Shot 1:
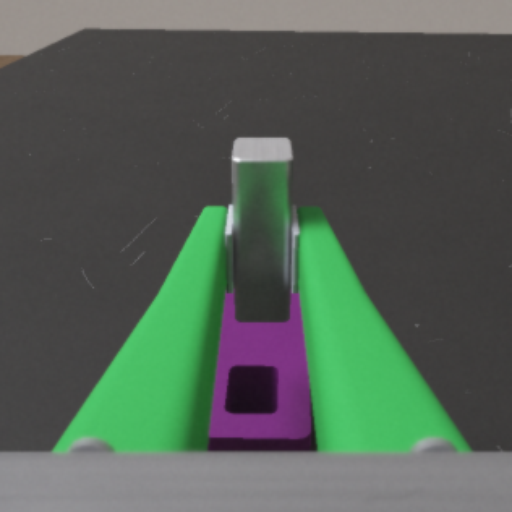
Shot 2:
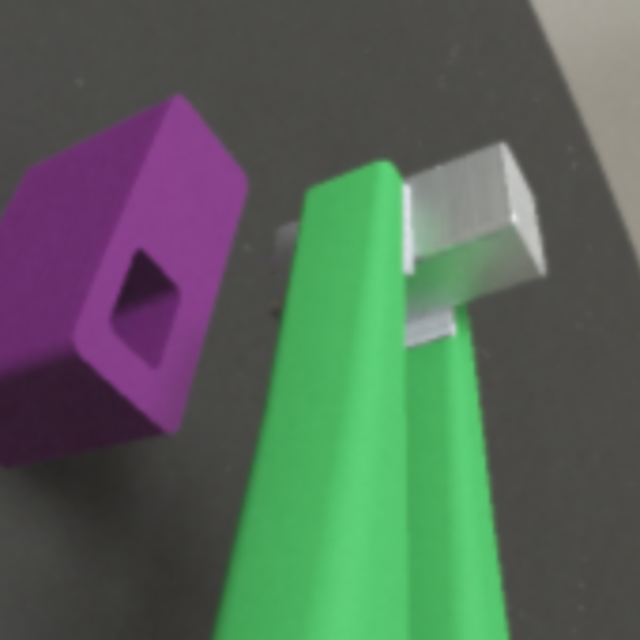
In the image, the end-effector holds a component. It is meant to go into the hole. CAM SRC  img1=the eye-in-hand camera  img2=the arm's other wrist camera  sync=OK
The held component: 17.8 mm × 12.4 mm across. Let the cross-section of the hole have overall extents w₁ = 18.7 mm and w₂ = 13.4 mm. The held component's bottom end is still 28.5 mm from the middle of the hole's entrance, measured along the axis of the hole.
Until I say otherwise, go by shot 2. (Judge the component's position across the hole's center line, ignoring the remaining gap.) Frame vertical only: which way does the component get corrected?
Toward the top
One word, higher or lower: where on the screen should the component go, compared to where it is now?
higher
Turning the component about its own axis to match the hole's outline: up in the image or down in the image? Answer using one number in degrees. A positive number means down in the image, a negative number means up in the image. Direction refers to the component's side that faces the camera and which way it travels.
-2
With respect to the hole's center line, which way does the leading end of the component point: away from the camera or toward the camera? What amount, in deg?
toward, 4 deg
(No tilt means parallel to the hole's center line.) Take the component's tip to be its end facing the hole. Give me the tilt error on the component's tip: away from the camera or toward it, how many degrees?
Toward the camera, 4°
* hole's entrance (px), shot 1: (252, 388)
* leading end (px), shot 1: (262, 304)
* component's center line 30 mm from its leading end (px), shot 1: (262, 182)
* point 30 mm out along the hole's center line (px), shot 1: (250, 291)
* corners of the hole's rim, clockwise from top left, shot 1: (229, 365), (278, 365), (277, 414), (223, 413)
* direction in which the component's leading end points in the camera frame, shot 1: [0.00, 0.92, 0.40]
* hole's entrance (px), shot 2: (147, 307)
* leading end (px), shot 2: (293, 290)
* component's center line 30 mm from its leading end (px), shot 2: (474, 224)
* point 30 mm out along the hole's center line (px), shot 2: (294, 259)
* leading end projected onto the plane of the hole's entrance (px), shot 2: (153, 333)
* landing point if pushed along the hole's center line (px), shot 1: (263, 397)
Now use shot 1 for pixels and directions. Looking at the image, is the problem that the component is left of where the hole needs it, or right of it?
It's right of it.
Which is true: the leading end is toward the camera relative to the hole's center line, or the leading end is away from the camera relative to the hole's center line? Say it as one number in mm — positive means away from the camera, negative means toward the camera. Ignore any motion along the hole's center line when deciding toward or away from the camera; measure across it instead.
-3.4
